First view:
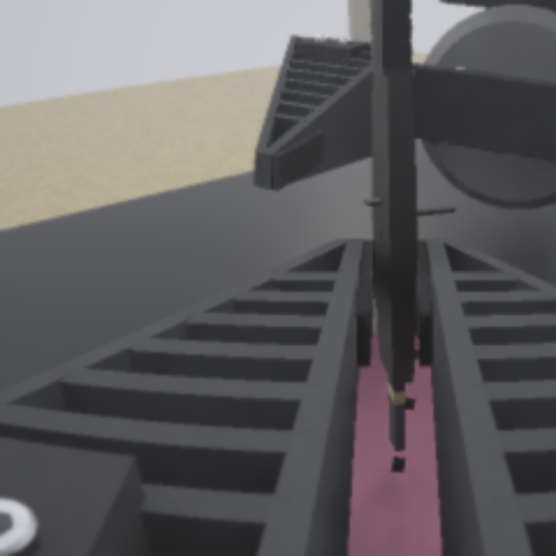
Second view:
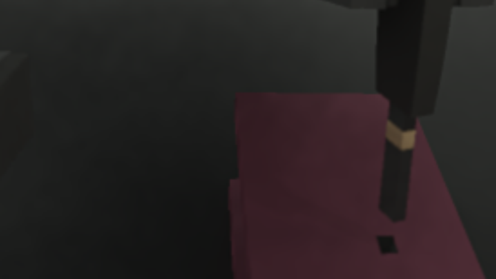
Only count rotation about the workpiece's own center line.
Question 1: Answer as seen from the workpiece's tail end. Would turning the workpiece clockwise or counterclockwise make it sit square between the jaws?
Clockwise

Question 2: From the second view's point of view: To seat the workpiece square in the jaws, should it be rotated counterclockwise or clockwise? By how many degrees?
15 degrees clockwise
